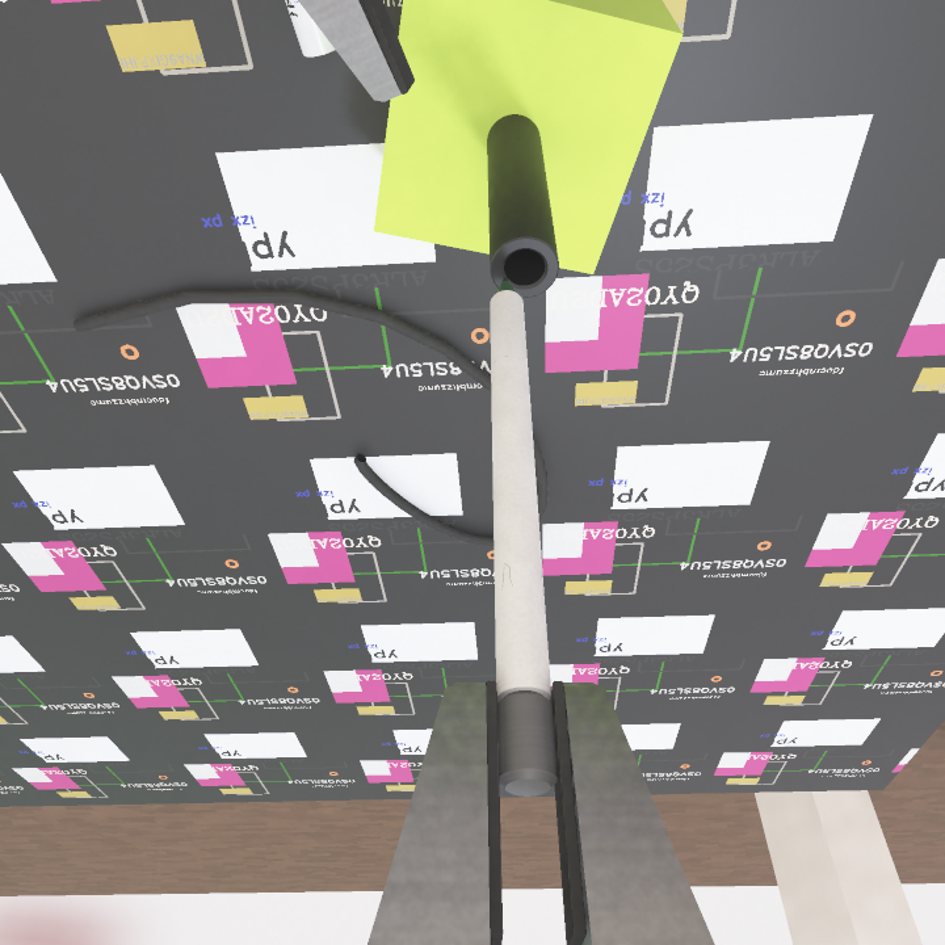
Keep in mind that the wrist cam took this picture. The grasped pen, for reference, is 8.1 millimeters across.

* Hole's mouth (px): (524, 269)
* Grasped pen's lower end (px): (505, 278)
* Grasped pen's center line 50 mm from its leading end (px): (511, 410)
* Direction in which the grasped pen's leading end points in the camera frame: [0.01, -0.72, 0.69]
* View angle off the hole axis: 31.1°
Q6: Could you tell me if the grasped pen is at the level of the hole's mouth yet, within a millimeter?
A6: Yes
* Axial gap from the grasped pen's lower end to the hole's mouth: 0.2 mm
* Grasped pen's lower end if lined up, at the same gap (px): (524, 269)
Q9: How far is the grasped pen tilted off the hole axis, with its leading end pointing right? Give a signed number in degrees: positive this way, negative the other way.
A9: 0.2
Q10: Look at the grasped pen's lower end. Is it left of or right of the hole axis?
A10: Left
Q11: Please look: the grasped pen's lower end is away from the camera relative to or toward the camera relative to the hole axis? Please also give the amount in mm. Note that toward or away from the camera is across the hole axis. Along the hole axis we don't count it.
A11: Away, 2.1 mm
